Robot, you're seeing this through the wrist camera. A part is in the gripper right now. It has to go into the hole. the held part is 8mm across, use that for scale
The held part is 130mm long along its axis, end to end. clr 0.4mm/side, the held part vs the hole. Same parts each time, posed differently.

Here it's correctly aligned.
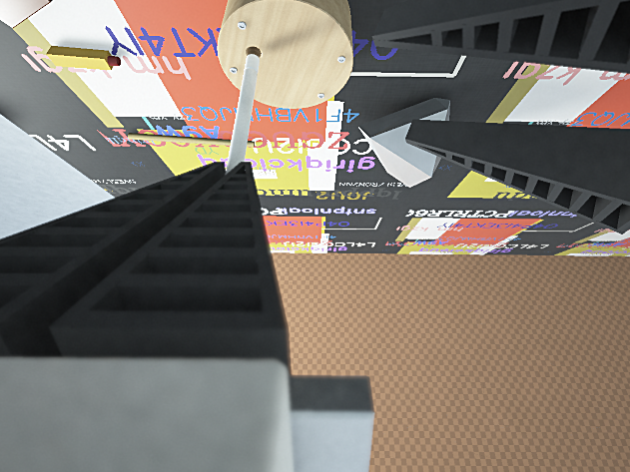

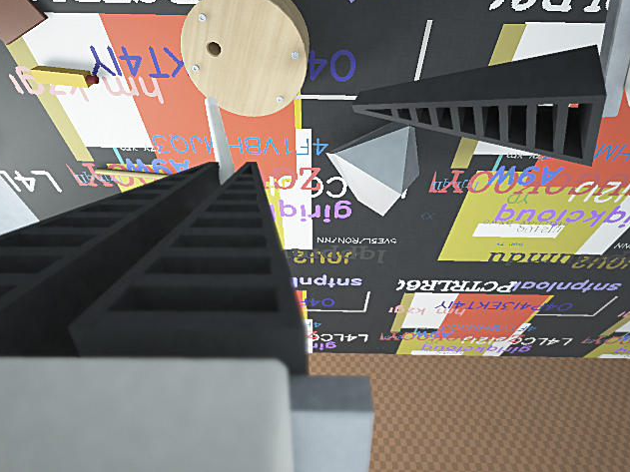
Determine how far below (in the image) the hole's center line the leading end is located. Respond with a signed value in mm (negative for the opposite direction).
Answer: 27.3
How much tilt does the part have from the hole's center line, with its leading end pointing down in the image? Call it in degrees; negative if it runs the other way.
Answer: 0
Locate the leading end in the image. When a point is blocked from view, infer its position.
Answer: (211, 101)

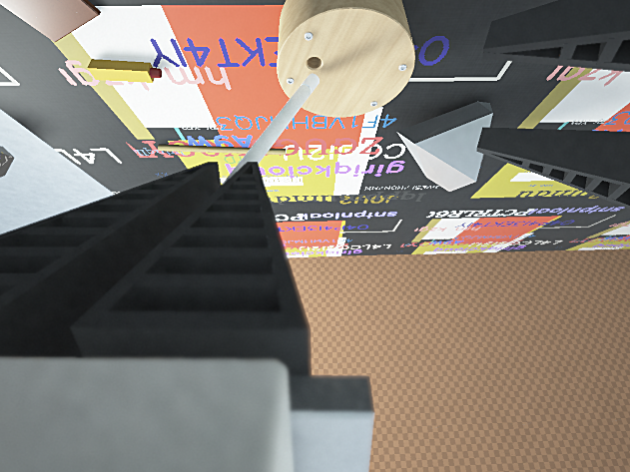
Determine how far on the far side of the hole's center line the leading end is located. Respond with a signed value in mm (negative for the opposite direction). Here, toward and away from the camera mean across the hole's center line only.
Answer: 8.0
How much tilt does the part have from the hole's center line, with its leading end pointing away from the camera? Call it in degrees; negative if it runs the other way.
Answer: 7
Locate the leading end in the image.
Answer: (314, 78)

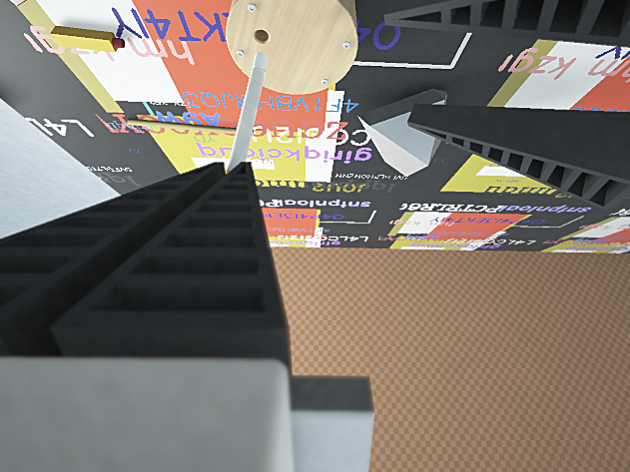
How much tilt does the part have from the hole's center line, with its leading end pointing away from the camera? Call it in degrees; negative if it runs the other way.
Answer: -2
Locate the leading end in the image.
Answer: (261, 56)

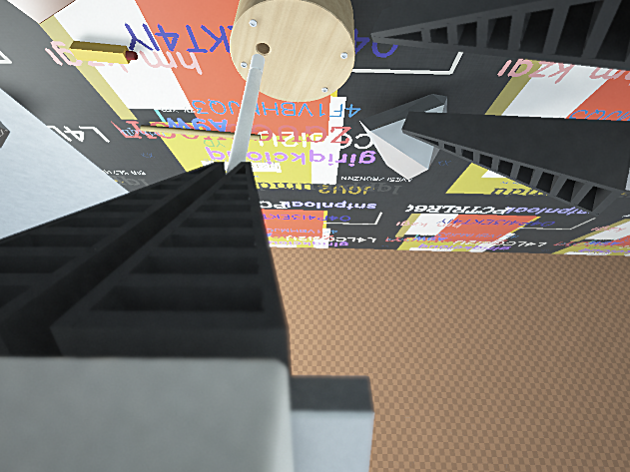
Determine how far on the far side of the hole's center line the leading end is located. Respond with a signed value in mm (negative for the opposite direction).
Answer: -9.4
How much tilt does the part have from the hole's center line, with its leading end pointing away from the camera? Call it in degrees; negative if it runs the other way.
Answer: -1
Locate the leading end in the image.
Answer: (258, 58)

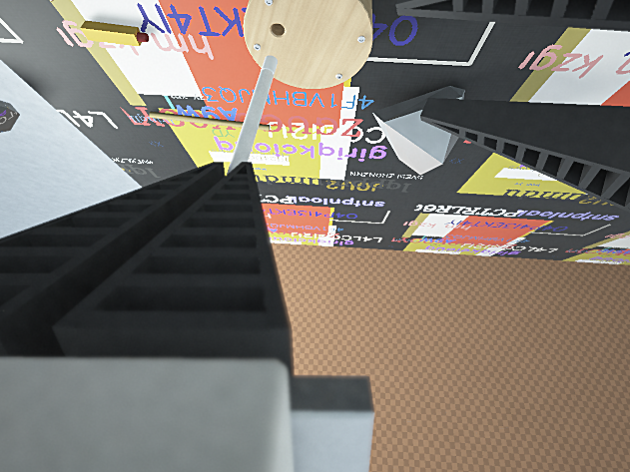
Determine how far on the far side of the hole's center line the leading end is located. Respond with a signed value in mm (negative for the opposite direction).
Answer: 1.8
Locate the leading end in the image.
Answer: (271, 59)

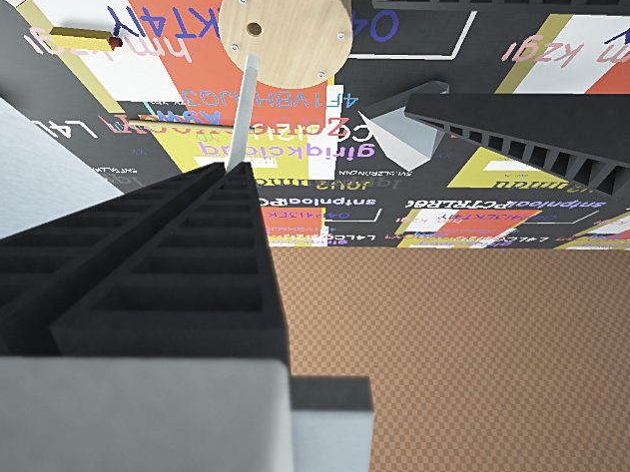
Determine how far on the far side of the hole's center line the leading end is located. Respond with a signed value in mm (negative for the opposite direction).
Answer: 5.3
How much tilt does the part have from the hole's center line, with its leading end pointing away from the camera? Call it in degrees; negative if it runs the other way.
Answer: 0
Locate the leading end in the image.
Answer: (253, 58)
